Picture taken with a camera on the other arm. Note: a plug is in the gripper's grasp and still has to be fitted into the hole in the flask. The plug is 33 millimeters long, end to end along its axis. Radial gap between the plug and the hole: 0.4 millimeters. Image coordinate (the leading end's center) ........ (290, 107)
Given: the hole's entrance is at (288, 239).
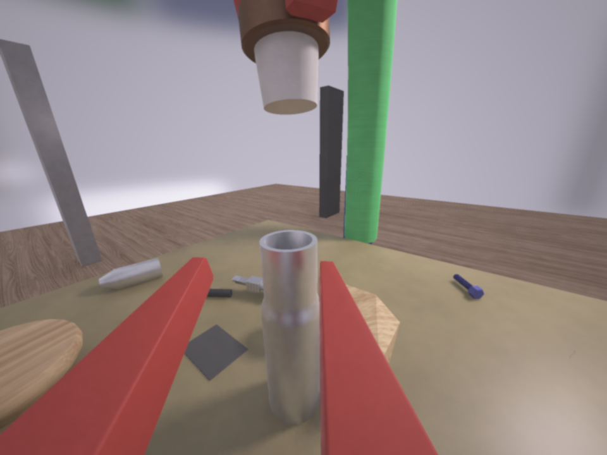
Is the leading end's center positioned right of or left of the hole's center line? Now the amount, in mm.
3.2 mm right
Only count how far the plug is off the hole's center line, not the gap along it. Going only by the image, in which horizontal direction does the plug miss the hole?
Rightward
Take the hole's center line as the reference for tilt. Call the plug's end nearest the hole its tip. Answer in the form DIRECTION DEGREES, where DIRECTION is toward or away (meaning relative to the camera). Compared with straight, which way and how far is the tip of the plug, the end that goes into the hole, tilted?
toward 6
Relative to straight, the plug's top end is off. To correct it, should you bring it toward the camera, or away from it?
toward
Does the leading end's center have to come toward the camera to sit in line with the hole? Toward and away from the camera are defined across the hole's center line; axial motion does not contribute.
no
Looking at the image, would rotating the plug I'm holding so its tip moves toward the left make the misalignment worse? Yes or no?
No
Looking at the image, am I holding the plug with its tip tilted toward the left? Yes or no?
No
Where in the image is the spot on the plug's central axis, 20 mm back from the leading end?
(286, 53)
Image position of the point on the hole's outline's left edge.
(264, 240)
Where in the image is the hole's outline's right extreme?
(312, 238)
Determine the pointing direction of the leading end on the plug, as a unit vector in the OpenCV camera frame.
[0.07, 0.97, 0.22]
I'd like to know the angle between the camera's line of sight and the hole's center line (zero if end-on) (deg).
68
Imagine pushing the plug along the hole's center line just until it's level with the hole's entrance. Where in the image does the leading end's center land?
(294, 244)
